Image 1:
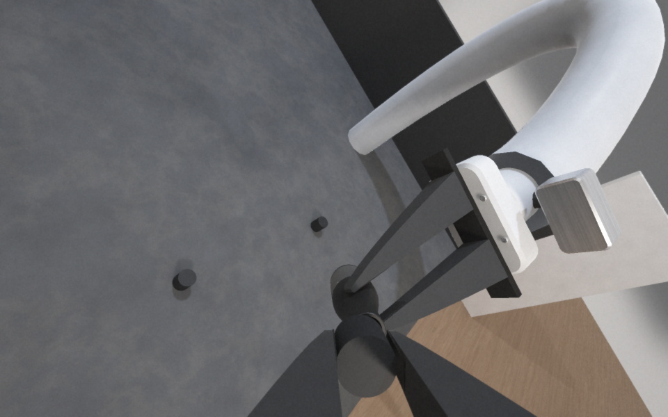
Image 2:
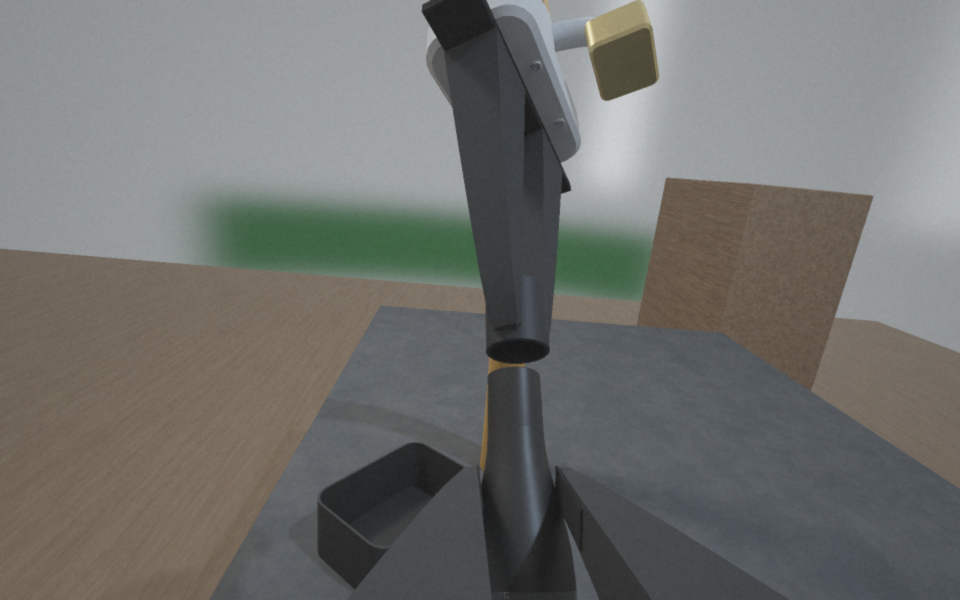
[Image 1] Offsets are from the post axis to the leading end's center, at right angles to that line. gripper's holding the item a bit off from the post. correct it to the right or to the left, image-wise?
to the right
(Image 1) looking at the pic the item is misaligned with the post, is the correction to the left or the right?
to the right
